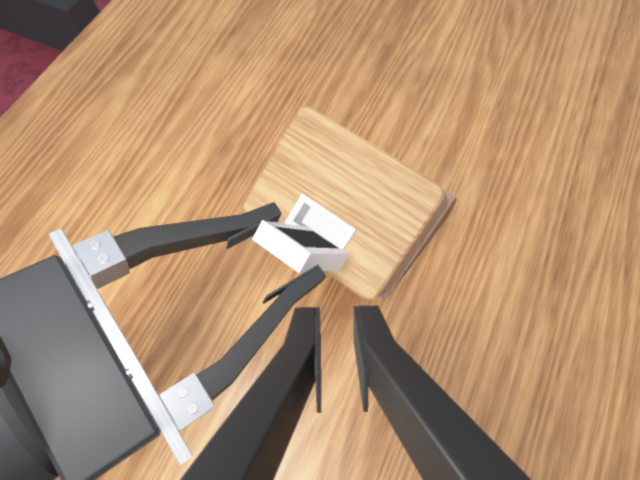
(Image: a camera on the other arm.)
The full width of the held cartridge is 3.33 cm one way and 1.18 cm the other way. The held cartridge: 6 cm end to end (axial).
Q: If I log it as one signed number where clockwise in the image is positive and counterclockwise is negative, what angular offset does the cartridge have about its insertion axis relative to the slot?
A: -2.1°
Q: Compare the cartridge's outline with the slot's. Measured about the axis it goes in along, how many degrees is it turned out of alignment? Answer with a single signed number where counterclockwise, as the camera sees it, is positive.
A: +2.1 degrees
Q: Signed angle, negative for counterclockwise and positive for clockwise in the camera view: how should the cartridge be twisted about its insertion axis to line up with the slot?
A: 2.1°
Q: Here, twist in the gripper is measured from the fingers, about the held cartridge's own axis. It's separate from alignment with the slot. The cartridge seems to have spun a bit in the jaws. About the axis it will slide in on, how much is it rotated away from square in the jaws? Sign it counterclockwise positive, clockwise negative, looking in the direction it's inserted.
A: 21.9°
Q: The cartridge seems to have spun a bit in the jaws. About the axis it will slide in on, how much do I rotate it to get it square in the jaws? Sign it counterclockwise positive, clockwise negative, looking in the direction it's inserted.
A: -21.9°
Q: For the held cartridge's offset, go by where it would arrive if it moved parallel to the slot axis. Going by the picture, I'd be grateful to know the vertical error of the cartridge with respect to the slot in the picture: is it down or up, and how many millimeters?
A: Down, 14.2 mm
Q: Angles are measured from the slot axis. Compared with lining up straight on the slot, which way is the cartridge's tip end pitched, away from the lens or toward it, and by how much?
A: Toward the lens, 4.8°
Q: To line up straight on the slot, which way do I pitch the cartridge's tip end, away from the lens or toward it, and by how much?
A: Away from the lens, 4.8°
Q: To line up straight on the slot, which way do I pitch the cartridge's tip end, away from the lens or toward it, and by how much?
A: Away from the lens, 4.8°
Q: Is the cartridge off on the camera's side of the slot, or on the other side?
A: the camera's side
